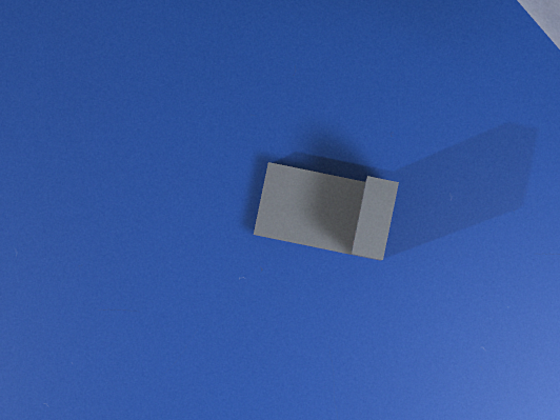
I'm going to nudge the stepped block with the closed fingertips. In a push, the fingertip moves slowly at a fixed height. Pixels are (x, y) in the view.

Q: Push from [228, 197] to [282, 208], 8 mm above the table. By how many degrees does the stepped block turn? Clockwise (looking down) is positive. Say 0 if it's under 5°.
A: 0
